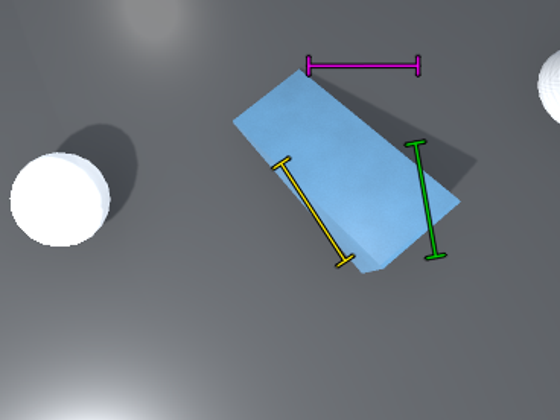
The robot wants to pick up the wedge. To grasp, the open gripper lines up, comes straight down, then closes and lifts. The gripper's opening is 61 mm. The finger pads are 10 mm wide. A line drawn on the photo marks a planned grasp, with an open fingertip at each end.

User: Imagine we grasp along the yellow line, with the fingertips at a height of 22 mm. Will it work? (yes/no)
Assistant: no
